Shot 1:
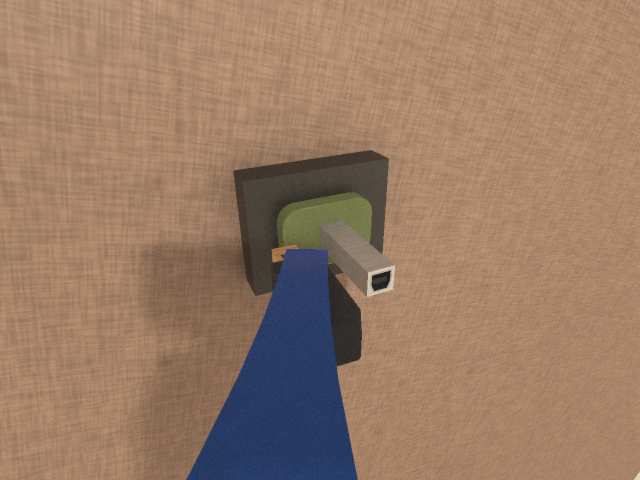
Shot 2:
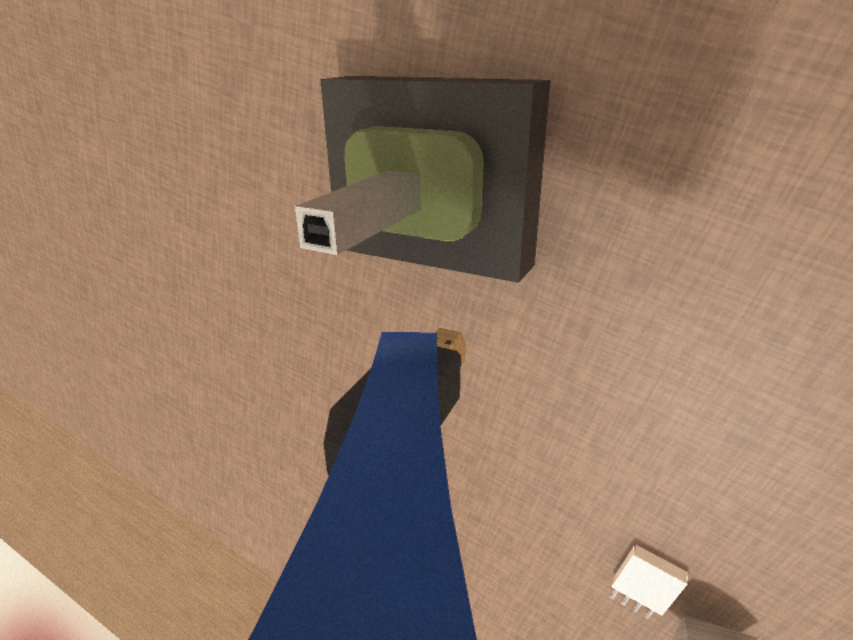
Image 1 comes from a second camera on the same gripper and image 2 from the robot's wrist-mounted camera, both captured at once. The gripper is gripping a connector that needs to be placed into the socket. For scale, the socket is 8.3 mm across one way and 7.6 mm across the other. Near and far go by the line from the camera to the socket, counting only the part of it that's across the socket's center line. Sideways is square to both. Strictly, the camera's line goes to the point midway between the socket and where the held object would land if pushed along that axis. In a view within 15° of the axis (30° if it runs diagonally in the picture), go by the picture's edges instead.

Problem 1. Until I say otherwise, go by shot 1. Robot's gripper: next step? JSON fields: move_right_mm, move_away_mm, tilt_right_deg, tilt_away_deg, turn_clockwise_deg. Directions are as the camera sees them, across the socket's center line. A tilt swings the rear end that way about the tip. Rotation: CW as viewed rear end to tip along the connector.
{"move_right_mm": 18.9, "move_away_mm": 40.0, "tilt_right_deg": 3, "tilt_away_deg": 2, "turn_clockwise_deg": -1}
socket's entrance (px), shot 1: (380,281)
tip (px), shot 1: (284,256)
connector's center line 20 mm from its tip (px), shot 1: (304,290)
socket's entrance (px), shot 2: (316,230)
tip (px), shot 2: (450,342)
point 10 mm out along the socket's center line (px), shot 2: (289,242)
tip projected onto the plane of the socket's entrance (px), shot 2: (453,339)
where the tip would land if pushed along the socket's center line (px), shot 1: (282,254)
